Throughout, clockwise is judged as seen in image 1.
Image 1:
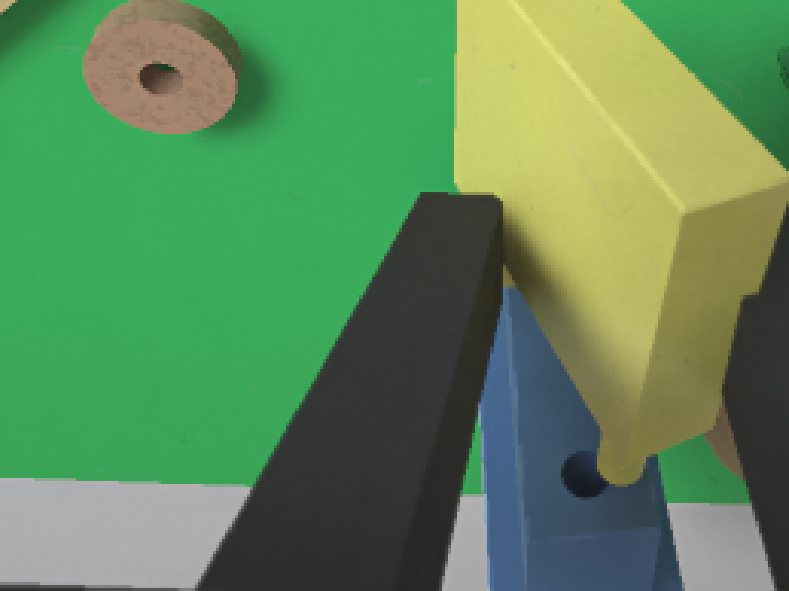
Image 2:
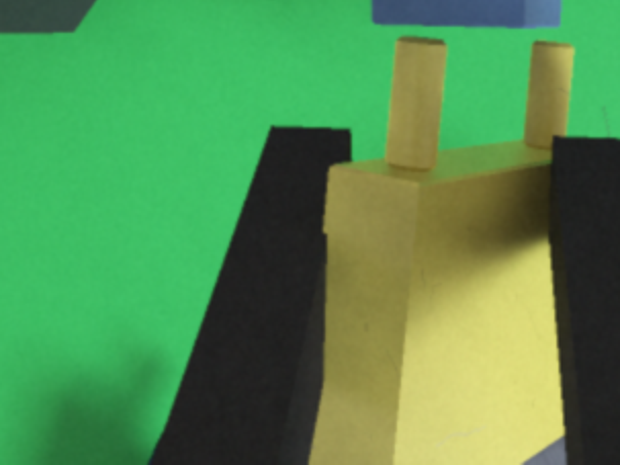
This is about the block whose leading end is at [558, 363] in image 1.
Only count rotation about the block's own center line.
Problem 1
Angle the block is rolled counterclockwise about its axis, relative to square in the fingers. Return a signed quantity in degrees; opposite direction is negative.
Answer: 29.0
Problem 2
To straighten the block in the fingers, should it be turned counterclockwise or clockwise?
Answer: Clockwise
